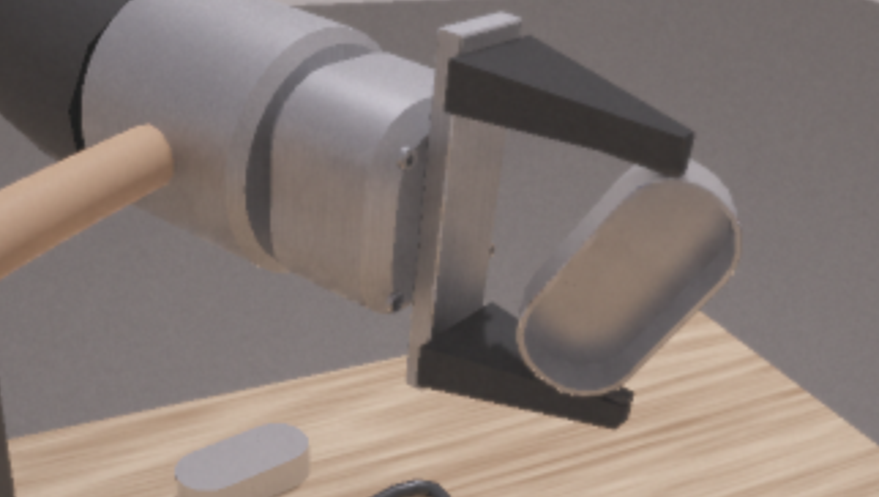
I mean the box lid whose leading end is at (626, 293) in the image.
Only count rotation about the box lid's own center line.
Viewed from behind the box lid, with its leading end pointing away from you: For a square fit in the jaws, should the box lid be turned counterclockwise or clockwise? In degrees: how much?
30° clockwise
